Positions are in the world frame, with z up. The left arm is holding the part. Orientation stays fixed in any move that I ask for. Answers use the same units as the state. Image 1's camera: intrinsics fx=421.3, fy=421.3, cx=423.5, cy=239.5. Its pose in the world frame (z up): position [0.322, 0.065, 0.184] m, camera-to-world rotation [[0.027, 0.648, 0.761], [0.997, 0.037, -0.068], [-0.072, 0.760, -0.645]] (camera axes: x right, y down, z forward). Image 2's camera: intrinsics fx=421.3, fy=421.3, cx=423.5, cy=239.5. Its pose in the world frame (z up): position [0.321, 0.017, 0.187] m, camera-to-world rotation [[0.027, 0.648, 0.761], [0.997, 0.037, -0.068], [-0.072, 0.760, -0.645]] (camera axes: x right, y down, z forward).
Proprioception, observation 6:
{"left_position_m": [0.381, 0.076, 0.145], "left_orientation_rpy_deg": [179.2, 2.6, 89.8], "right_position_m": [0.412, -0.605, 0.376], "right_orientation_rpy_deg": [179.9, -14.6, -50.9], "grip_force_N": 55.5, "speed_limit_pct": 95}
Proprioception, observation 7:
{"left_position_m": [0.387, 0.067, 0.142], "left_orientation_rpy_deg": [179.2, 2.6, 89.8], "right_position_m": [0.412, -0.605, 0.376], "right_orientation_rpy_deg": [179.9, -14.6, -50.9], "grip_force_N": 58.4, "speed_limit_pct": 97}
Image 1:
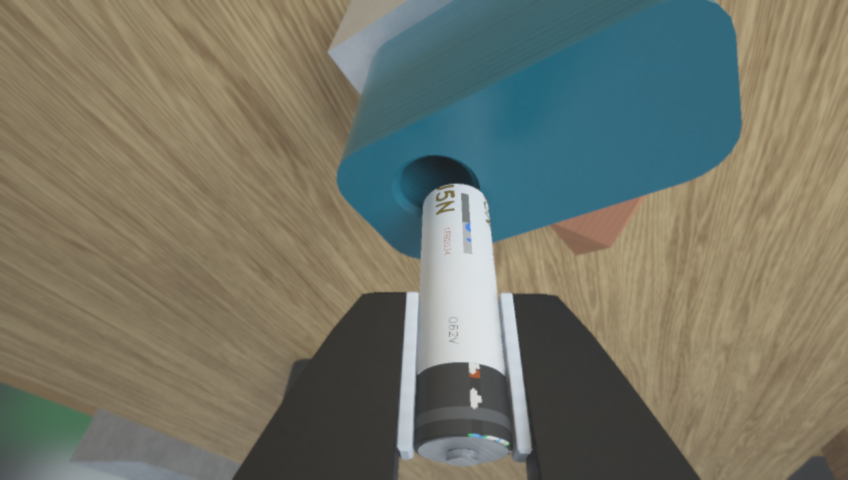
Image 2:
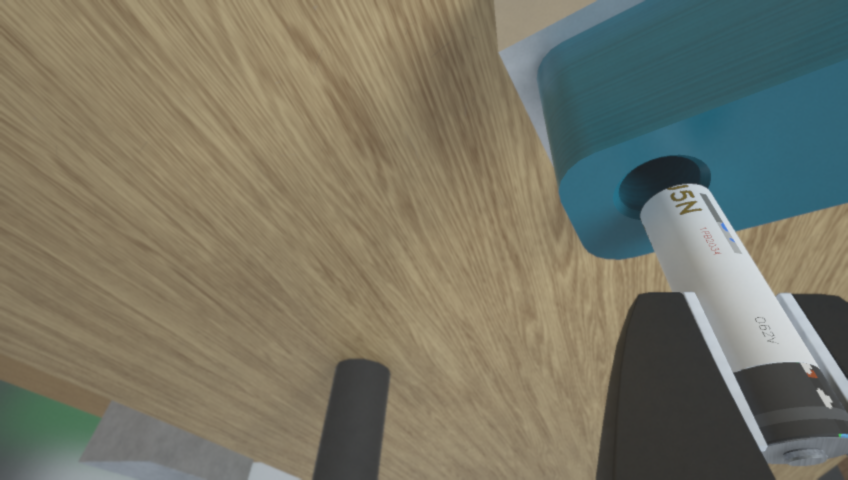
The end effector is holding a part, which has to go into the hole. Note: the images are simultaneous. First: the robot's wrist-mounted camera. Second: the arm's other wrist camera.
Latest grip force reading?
58.4 N
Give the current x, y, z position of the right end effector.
[0.412, -0.605, 0.376]
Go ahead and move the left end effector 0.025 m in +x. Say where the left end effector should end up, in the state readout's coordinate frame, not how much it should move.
[0.412, 0.067, 0.142]
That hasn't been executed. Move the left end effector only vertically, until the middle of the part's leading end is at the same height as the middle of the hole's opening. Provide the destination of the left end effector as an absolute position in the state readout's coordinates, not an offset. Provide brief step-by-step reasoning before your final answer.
Now at [0.387, 0.067, 0.142]
Move by [0.000, 0.000, -0.001]
x: 0.387 + 0.000 = 0.387
y: 0.067 + 0.000 = 0.067
z: 0.142 - 0.001 = 0.141
=> [0.387, 0.067, 0.141]
